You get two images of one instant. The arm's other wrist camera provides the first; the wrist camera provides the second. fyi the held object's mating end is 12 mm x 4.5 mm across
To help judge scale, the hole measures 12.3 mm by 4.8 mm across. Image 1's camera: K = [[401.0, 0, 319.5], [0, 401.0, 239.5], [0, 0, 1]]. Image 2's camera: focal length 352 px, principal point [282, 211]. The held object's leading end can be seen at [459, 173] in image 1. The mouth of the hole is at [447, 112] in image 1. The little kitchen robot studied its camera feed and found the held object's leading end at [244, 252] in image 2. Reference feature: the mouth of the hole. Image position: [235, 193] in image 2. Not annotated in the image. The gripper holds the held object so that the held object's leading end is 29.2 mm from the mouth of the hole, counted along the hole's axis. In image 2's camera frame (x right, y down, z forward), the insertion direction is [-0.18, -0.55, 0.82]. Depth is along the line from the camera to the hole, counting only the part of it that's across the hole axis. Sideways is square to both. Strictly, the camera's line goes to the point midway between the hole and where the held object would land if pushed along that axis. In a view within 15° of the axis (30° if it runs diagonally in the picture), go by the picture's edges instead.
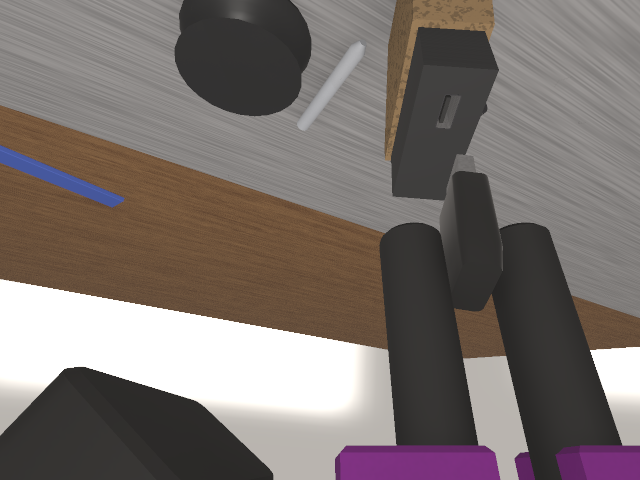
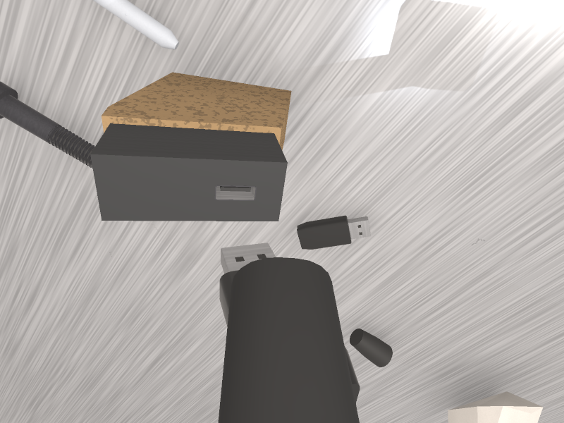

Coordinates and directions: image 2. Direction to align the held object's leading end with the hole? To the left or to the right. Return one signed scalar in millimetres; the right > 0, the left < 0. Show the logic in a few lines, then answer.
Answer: Tip at [244, 252], hole at [235, 193]
Gap along the axis ≈ 29.2 mm
Pushed straight in, it lands at [235, 193]
Its miss has a component of 0.1 px to the right
Scale that way ≈ 3.18 px/mm
Offset = 0.1 / 3.18 = 0.0 mm
=> 0.0

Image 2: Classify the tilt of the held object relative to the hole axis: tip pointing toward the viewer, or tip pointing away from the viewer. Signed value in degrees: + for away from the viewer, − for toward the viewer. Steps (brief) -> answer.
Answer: If it were straight, the held object would be seen about 40° from end-on
It's seen about 37° from end-on
Its tail end leans 40 - 37 = 3° toward the viewer, so its tip points away from the viewer
=> 3

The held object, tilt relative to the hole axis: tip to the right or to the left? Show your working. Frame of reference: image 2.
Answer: Tip at [244, 252]
10 mm back along its center line: [255, 276]
If it were straight, that would be at [248, 280]
The difference has a component of 7.2 px to the right
At about 4.46 px/mm, that's 7.2 / 4.46 = 1.6 mm
Its tail end leans asin(1.6 / 10) = 9° that way, so its tip points to the left
=> left
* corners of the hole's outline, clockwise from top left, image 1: [445, 94], [461, 95], [450, 128], [435, 127]
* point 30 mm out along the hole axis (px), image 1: [459, 175]
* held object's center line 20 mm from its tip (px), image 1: [464, 218]
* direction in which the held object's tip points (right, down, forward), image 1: [0.18, -0.67, 0.72]
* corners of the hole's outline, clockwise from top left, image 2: [216, 186], [255, 187], [254, 200], [215, 199]
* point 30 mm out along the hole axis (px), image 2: [244, 254]
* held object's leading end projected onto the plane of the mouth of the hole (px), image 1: [447, 112]
